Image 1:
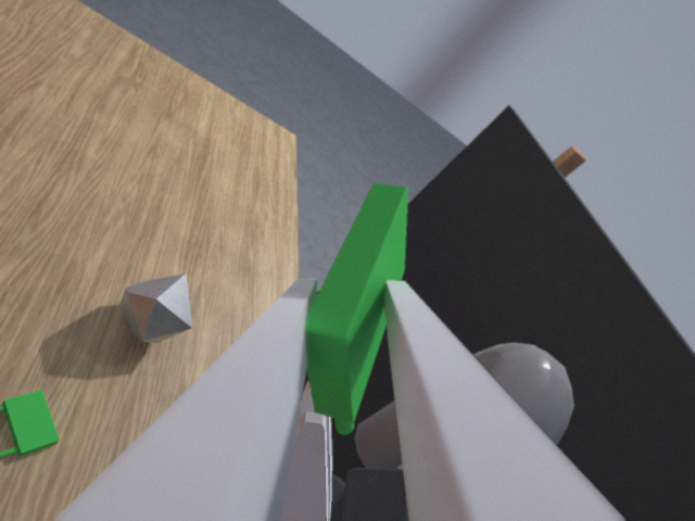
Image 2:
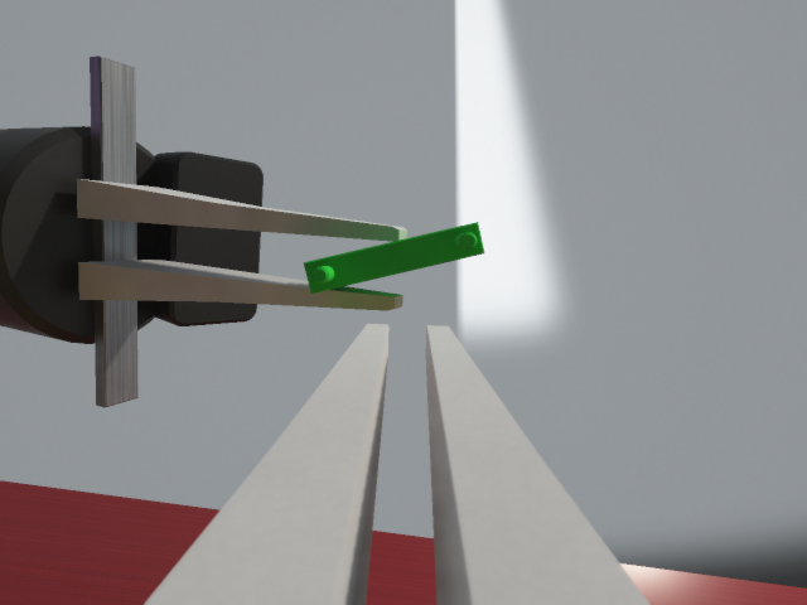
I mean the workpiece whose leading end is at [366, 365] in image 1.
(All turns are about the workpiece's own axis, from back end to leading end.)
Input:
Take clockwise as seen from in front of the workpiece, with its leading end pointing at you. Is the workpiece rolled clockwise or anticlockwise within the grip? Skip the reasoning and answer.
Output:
anticlockwise
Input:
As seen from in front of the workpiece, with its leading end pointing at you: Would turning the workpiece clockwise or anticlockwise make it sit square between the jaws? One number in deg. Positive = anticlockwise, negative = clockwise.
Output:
-17
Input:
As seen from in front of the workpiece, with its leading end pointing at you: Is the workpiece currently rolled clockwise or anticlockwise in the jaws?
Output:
anticlockwise
